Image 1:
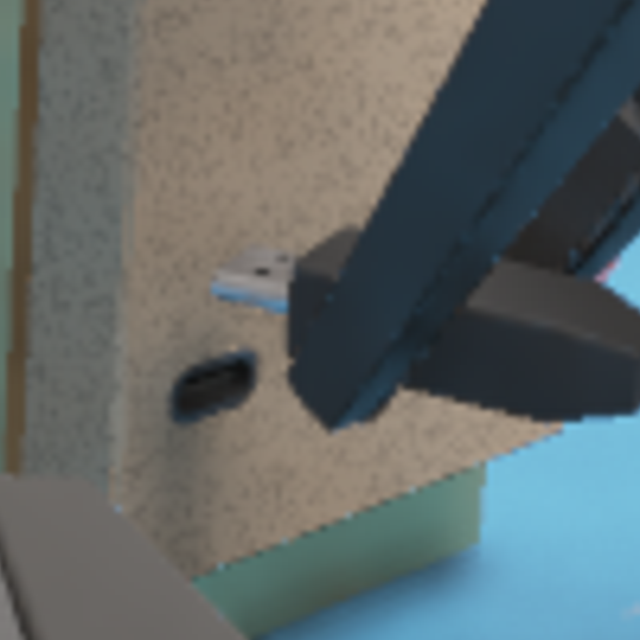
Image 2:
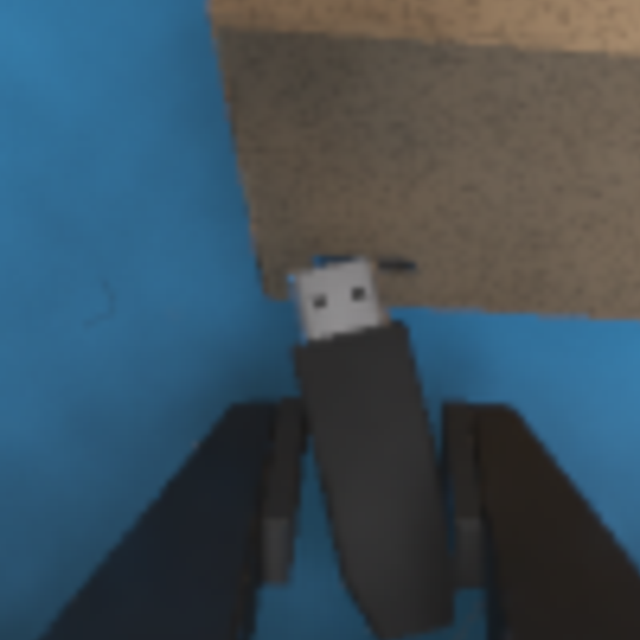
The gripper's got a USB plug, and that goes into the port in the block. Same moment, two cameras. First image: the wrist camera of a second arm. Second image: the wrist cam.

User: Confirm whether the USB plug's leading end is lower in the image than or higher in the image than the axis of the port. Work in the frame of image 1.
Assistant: Higher
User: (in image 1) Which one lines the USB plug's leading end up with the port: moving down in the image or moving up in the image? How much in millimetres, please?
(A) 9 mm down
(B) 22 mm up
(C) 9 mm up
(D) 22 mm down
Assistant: A
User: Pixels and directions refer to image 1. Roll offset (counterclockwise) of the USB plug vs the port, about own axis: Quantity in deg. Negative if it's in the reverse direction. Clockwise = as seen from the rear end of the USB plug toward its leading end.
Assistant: 1
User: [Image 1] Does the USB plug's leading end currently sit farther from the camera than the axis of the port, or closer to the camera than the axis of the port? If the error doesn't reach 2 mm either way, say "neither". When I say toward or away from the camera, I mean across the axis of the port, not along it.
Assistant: Closer
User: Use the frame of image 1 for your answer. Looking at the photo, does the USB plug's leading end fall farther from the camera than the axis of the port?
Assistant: No
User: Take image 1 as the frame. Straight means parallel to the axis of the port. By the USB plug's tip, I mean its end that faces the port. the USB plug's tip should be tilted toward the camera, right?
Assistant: no
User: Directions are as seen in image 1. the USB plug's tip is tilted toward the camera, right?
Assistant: yes
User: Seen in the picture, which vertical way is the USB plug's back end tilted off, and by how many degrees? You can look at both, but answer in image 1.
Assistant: Up, 6°
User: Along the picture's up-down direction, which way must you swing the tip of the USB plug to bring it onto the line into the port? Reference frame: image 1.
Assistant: Upward
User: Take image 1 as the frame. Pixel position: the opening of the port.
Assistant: (214, 386)
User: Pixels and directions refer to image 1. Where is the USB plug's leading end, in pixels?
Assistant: (231, 270)
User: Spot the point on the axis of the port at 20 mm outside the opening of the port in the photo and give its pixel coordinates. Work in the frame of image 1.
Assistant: (410, 461)
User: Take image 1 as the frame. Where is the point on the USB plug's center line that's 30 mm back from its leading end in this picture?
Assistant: (598, 358)
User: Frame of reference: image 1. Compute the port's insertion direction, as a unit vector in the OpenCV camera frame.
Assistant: [-0.65, -0.26, 0.71]
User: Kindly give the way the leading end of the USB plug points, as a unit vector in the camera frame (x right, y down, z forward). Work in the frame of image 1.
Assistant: [-0.84, -0.22, 0.50]
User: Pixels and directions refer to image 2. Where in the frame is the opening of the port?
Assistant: (366, 264)
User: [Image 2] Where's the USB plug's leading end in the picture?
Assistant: (331, 266)
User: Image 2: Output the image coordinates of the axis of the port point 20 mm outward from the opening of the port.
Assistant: (353, 463)
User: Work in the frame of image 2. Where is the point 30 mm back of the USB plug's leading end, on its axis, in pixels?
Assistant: (404, 589)
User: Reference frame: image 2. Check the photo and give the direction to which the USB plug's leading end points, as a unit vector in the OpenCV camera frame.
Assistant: [-0.23, -0.95, 0.19]
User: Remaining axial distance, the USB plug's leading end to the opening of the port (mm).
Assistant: 4 mm
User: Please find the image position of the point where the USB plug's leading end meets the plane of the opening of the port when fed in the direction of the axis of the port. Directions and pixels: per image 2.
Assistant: (334, 227)
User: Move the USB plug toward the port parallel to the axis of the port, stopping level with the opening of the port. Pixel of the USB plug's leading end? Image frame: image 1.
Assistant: (195, 257)
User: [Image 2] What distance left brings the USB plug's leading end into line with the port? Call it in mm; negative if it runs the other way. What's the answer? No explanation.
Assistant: -3
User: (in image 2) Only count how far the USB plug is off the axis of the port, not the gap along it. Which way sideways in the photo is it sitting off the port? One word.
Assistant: left
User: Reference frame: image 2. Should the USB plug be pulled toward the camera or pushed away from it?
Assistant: pushed
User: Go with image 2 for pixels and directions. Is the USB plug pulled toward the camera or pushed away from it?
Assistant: pulled
